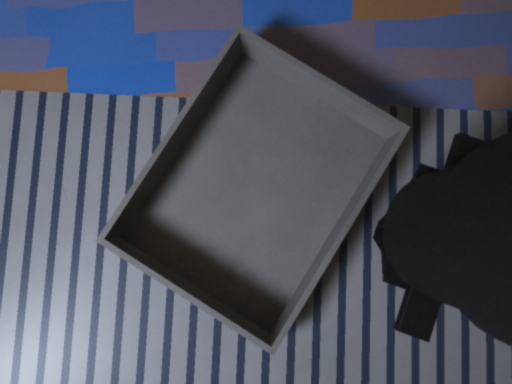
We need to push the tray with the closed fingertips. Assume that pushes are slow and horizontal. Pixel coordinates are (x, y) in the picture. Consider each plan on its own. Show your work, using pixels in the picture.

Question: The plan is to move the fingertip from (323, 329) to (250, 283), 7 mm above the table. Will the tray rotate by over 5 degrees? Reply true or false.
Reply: Center of mass: (255, 187)
Looking along the push, its line passes 59 mm left of the center of mass.
Pushing on the left turns it clockwise.
Answer: true

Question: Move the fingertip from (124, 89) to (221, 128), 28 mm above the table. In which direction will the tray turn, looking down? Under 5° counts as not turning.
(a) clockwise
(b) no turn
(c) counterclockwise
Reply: Center of mass: (255, 187)
Looking along the push, its line passes 26 mm left of the center of mass.
Pushing on the left turns it clockwise.
Answer: a

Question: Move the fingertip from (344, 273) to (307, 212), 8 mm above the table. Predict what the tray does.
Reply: Center of mass: (255, 187)
Looking along the push, its line passes 23 mm right of the center of mass.
Pushing on the right turns it counterclockwise.
Answer: It slides, and turns counterclockwise by about 15° (seen from above).

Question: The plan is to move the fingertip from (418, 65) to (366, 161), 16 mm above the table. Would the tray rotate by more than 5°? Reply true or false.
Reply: Center of mass: (255, 187)
Looking along the push, its line passes 59 mm left of the center of mass.
Pushing on the left turns it clockwise.
Answer: true
